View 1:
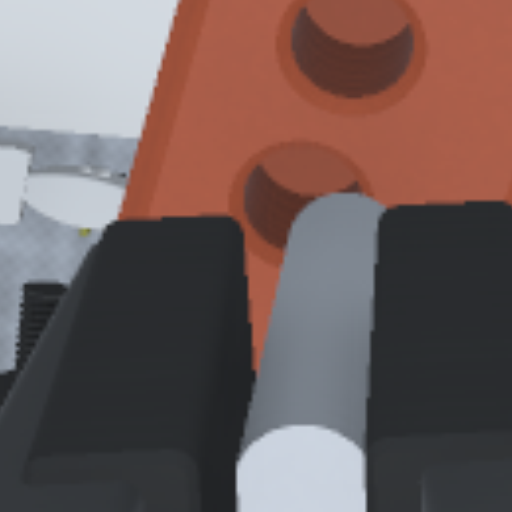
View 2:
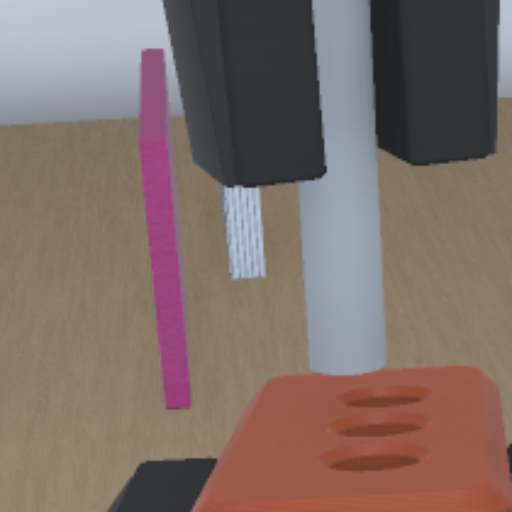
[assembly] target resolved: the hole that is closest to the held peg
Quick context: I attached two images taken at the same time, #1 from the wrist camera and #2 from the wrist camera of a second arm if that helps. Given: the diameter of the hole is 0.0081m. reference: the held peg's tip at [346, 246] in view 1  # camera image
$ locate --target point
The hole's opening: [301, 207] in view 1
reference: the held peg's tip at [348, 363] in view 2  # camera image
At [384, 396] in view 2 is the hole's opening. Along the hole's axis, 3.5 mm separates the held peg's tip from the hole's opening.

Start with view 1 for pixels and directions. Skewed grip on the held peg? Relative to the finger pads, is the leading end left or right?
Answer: Right
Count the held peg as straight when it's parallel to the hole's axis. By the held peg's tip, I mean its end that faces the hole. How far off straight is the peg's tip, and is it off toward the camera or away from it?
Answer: 6°, away from the camera
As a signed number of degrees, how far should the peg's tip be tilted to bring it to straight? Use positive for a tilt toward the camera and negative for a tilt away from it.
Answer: +6°
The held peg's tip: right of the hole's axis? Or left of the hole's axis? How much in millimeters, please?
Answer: Right, 3.3 mm
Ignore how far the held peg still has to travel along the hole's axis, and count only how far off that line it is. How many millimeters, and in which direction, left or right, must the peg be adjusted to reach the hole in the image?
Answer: 3.3 mm, left
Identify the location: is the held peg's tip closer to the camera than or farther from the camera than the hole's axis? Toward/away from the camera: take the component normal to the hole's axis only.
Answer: Farther
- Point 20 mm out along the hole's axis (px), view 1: [275, 351]
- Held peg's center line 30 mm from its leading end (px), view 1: [314, 433]
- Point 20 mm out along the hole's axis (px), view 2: [371, 196]
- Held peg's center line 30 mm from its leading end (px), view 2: [331, 59]
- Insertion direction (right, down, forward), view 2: [0.05, 0.97, 0.22]
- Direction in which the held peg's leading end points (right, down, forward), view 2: [0.02, 0.94, 0.33]
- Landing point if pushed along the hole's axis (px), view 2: [350, 397]
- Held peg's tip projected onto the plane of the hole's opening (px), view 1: [349, 223]
